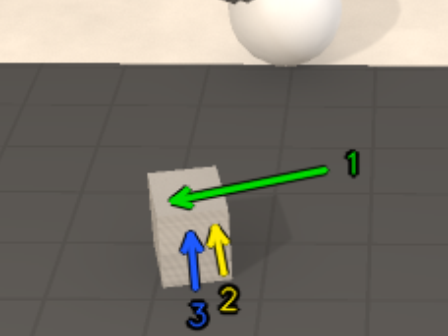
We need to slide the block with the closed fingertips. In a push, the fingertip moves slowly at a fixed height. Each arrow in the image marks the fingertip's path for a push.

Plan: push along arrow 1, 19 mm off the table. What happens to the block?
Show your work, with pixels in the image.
The push goes from [324, 170] to [173, 200].
In the image, it goes mostly left.
The center of mass is at [189, 226]. Projected to the push's height, it's at [189, 216].
The push's line passes above the center of mass.
Pushing left, above the center of mass, turns it counterclockwise.
Answer: It slides, and turns counterclockwise by about 55° (seen from above).
